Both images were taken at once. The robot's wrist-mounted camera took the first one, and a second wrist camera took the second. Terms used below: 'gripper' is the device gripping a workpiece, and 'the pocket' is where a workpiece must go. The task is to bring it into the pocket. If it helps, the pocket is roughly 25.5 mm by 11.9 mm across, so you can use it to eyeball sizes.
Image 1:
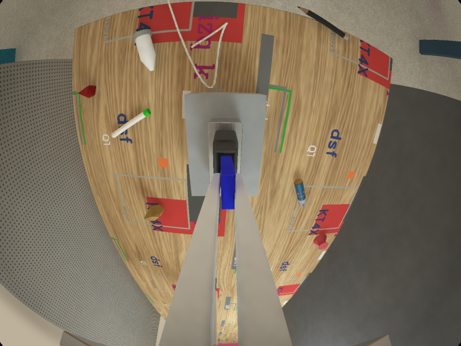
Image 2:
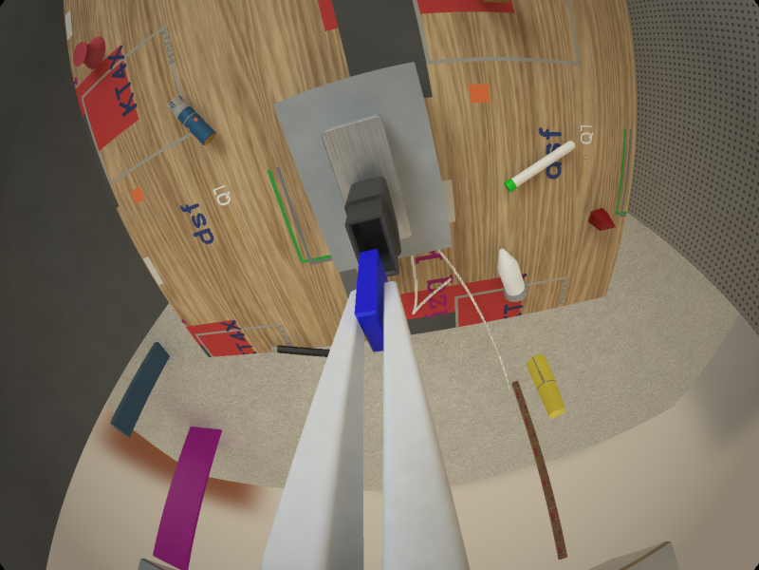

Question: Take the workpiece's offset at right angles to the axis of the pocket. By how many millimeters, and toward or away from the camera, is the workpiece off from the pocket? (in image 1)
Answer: 4 mm toward the camera.

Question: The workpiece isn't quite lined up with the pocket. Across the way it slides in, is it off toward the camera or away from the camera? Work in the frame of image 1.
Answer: toward

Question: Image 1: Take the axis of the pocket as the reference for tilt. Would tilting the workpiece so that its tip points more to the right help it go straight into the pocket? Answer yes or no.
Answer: yes

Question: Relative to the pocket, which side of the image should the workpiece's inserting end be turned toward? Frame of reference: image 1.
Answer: Right

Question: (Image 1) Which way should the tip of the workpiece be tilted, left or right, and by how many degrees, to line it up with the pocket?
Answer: Right, 2 degrees

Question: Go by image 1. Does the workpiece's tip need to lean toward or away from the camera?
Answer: It needs to lean toward the camera.

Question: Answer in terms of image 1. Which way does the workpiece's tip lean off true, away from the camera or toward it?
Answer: Away

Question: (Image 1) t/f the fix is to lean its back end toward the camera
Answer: false
